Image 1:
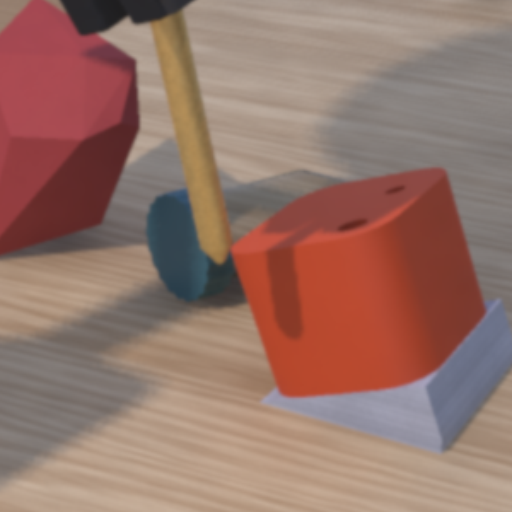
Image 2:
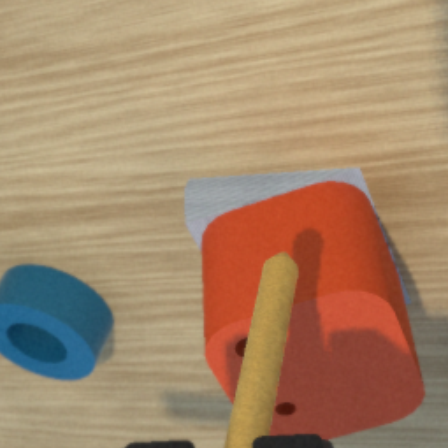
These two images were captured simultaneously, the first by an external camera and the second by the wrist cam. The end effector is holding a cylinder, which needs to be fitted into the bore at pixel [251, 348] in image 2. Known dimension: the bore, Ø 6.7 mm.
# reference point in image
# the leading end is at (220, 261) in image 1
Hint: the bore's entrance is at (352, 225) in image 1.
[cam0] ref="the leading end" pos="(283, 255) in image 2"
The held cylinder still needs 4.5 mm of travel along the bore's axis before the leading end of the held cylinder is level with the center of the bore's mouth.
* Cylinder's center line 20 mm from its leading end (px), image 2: (268, 332)
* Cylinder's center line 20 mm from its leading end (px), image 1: (200, 169)
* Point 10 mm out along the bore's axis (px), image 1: (338, 180)
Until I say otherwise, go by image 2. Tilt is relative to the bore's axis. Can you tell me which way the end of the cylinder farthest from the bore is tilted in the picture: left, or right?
Left
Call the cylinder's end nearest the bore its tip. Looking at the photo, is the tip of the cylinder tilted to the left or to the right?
To the right.
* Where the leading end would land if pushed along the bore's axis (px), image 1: (227, 282)
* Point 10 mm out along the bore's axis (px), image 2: (253, 385)
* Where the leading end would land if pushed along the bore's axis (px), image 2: (281, 239)
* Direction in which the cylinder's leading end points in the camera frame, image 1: [0.15, 0.88, 0.45]
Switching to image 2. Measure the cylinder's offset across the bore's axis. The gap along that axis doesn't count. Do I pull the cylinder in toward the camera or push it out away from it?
Push it out away from the camera, 30 mm.
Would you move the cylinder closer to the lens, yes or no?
No
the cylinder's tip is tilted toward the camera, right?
no
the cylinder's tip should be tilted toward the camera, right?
yes
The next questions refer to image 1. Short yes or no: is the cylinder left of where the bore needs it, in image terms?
Yes
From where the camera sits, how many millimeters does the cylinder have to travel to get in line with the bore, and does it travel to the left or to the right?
28 mm, to the right
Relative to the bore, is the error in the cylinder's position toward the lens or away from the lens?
Toward the lens
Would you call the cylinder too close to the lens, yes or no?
Yes
